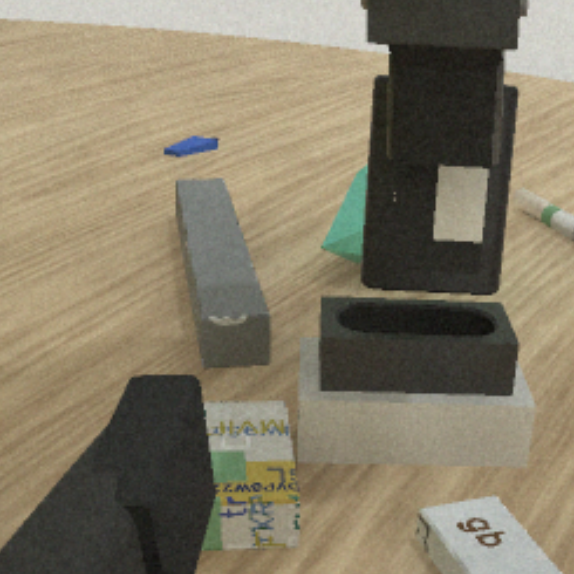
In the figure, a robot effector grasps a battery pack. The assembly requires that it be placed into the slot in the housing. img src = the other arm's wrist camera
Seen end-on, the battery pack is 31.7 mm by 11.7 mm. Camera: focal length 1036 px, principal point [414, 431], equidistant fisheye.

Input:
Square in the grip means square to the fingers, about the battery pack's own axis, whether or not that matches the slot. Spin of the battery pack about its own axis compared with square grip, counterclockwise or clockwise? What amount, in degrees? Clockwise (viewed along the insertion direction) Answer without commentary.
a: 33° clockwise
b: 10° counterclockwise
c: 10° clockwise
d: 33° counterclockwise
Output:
b

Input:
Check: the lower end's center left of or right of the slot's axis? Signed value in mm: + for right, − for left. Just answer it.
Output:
2

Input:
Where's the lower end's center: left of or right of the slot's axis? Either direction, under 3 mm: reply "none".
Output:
none

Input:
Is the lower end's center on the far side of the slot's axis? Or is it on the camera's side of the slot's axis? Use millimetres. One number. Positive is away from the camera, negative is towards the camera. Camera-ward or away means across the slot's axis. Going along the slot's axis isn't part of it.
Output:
2

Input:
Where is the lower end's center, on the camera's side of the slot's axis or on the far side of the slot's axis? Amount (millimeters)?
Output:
2 mm to the far side

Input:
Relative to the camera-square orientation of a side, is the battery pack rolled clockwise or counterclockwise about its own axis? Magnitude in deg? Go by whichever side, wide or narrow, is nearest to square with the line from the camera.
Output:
7° counterclockwise

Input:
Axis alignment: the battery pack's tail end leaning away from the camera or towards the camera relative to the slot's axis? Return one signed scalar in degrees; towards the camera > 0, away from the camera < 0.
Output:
-7

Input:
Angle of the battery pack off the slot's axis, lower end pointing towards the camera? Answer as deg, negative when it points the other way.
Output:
7

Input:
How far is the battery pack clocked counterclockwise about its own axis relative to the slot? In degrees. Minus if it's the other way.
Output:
0

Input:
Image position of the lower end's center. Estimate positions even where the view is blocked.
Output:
[429, 286]

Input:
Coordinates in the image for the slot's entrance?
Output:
[416, 318]

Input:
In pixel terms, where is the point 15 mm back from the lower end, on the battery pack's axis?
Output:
[435, 222]

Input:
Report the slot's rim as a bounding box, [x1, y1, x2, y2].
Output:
[338, 303, 494, 334]

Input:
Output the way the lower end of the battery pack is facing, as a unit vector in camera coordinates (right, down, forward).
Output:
[-0.08, 0.92, 0.37]

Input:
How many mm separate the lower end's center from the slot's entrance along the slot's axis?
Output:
7 mm

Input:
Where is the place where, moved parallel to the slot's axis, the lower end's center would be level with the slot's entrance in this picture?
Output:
[426, 316]
